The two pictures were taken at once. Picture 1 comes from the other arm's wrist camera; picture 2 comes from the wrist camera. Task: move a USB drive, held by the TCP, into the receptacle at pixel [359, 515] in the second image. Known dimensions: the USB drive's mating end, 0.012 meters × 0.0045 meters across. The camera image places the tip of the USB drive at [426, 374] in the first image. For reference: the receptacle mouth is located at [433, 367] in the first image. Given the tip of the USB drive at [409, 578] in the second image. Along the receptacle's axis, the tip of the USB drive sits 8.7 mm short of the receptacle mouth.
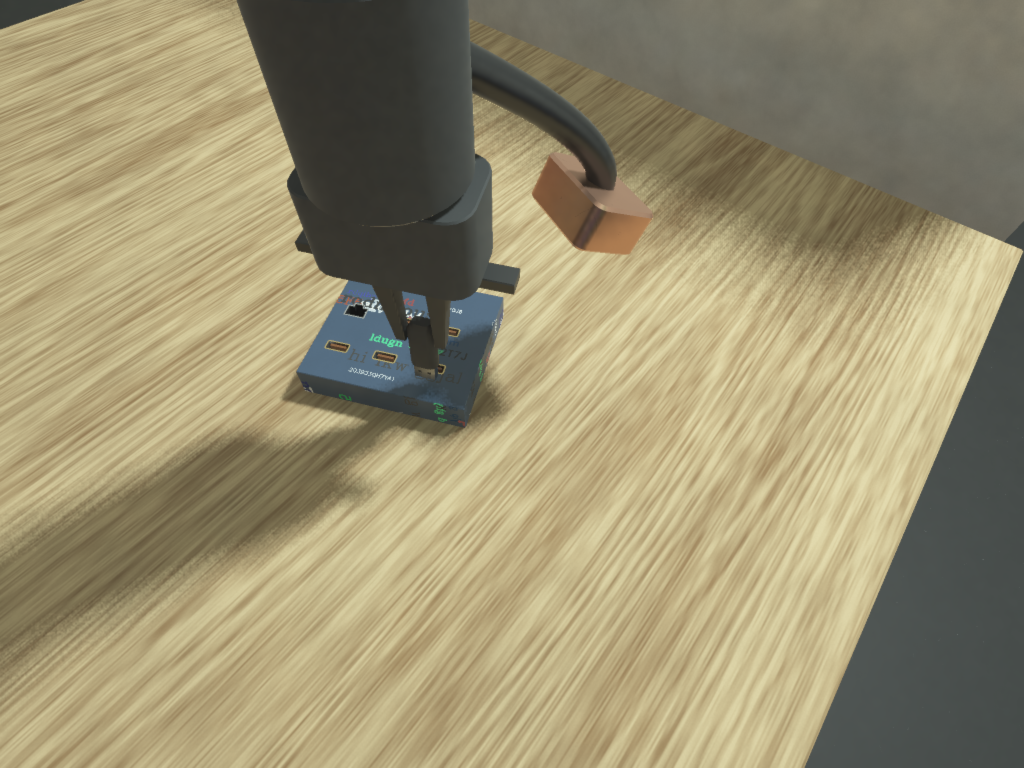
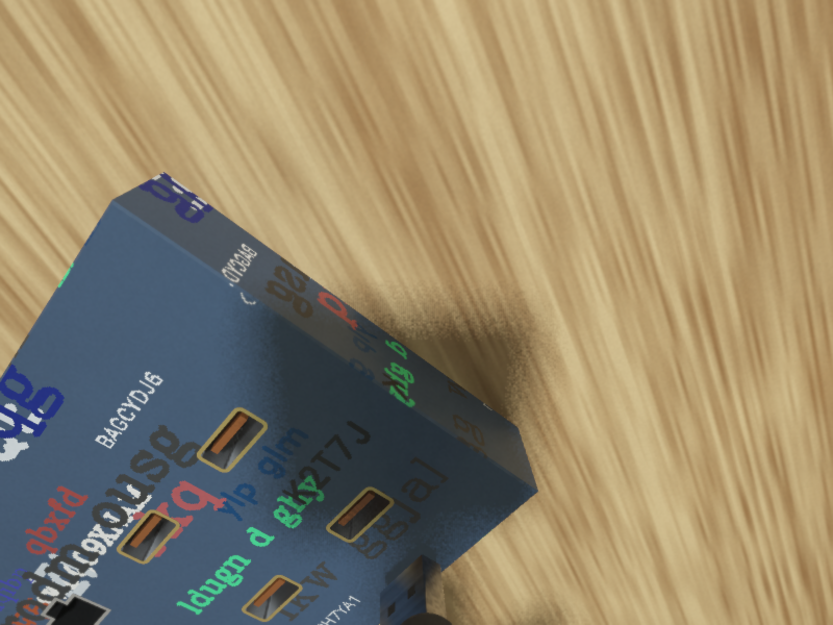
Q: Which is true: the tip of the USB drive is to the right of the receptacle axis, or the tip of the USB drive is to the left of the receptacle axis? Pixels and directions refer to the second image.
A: Right
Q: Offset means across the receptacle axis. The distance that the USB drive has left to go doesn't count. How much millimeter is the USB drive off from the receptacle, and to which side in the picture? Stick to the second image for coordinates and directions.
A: 10 mm to the right
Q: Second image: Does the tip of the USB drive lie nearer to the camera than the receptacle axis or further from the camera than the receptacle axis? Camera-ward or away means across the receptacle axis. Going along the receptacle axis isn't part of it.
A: Further
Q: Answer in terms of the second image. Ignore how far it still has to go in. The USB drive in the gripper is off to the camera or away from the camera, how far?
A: Away from the camera, 6 mm.
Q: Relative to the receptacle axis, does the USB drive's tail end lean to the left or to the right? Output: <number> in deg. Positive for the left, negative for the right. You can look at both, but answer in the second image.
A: -1
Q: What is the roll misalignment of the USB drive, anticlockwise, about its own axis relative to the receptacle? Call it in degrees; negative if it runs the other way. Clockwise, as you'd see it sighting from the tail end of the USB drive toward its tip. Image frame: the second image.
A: 0
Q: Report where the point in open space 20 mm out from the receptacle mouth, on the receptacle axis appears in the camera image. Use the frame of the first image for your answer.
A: [429, 346]
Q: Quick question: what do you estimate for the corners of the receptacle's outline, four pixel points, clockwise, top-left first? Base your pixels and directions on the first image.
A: [424, 361], [445, 366], [442, 373], [421, 368]
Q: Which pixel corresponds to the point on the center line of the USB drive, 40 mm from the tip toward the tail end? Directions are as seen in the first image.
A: [421, 328]
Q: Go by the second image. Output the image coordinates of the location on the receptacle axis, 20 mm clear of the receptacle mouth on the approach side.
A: [352, 612]
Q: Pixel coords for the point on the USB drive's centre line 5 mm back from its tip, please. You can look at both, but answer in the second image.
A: [411, 602]
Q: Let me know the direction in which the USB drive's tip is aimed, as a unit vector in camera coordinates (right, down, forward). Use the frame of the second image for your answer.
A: [-0.06, -0.40, 0.91]
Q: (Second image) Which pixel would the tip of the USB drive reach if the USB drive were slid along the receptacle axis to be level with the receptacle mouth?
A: [408, 539]
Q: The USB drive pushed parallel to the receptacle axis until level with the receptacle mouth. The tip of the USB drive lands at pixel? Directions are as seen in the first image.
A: [428, 383]
